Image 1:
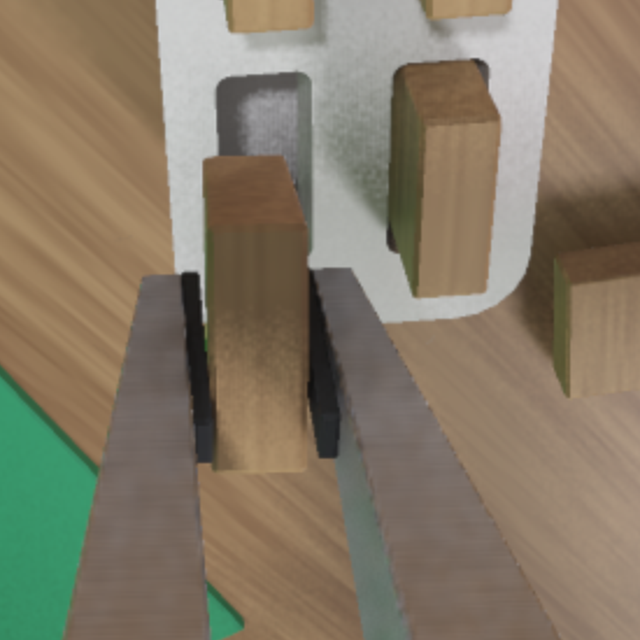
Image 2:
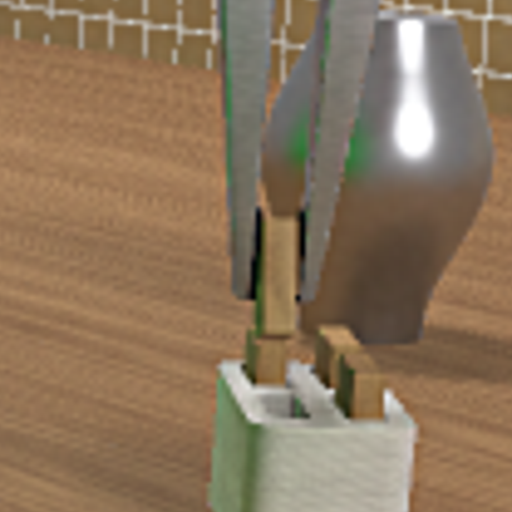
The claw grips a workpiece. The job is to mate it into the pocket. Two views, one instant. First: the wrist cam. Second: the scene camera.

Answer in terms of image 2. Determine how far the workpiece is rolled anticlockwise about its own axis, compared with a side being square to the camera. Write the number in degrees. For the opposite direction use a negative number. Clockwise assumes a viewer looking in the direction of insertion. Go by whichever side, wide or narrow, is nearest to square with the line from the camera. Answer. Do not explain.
7

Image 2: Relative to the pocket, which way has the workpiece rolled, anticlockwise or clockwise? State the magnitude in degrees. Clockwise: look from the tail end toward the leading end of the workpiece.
2° clockwise

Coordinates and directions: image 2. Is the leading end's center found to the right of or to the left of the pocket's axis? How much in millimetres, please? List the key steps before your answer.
Leading end at (273, 338), pocket at (282, 405)
Gap along the axis ≈ 18.8 mm
Pushed straight in, it lands at (268, 405)
Its miss has a component of 14.3 px to the left
Scale that way ≈ 3.61 px/mm
Offset = 14.3 / 3.61 = 4.0 mm
=> 4.0 mm left

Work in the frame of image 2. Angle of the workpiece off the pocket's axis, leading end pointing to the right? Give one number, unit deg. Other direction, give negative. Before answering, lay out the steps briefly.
Leading end at (273, 338)
30 mm back along its center line: (274, 228)
If it were straight, that would be at (282, 229)
The difference has a component of 7.9 px to the left
At about 3.68 px/mm, that's 7.9 / 3.68 = 2.1 mm
Its tail end leans asin(2.1 / 30) = 4° that way, so its leading end points to the right
=> 4

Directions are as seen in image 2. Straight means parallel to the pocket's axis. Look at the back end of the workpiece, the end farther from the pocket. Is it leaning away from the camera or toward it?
Away

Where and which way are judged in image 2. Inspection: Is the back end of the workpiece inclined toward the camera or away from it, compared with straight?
The back end is inclined 17° away from the camera.

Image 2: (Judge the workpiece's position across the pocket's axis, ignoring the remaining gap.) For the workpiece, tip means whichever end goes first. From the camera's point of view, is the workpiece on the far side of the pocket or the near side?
The near side

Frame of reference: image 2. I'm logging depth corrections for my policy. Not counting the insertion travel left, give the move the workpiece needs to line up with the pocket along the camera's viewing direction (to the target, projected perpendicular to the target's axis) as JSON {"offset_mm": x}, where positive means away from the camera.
{"offset_mm": 1.1}
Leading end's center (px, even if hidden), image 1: (244, 261)
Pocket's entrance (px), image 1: (265, 172)
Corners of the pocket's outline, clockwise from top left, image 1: (214, 77), (312, 70), (312, 260), (223, 266)
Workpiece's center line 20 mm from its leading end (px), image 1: (253, 316)
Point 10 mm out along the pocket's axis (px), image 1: (273, 214)
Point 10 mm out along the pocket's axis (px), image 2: (285, 370)
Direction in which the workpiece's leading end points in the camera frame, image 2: [-0.01, 1.00, 0.04]
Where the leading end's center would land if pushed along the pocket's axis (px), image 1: (233, 178)
